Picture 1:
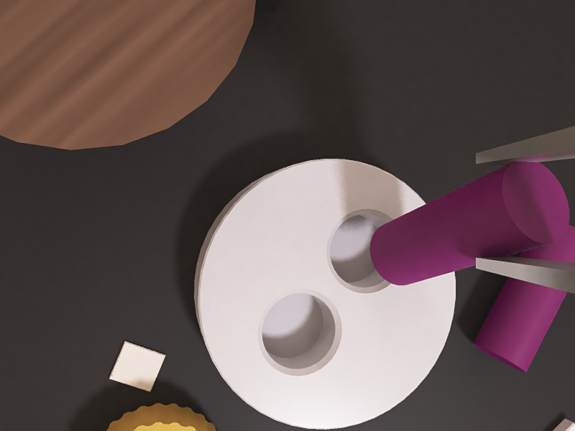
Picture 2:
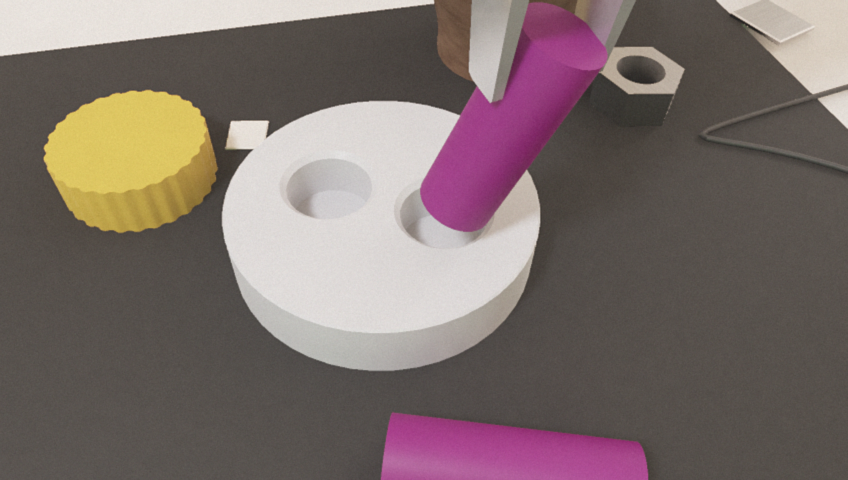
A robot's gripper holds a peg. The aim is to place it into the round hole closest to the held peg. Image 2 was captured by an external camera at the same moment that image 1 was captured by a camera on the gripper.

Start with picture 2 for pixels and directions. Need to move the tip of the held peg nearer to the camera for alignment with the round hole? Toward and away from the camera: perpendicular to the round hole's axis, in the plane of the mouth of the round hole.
no
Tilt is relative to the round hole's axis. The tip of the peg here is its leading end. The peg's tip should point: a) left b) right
b
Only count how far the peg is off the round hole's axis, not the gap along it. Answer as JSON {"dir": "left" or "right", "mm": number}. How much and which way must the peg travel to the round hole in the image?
{"dir": "left", "mm": 3.4}
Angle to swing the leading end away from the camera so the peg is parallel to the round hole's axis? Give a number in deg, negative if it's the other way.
-1
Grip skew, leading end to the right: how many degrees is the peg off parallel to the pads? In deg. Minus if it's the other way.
-17
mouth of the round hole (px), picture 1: [366, 251]
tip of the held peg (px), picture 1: [397, 253]
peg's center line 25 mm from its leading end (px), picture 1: [441, 236]
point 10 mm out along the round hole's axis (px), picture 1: [377, 253]
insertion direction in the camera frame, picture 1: [-0.24, 0.00, 0.97]
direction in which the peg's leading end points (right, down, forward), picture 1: [-0.40, 0.29, 0.87]
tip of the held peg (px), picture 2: [456, 200]
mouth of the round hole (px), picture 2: [444, 210]
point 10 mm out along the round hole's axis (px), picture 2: [445, 188]
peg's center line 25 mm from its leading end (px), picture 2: [492, 145]
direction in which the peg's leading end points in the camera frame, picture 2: [-0.37, 0.57, 0.73]
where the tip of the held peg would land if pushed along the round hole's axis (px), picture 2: [453, 225]
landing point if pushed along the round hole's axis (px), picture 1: [384, 251]
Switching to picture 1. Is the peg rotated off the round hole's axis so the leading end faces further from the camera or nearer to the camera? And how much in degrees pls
nearer, 8°
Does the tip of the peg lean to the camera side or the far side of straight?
It leans to the camera side, by 8°.
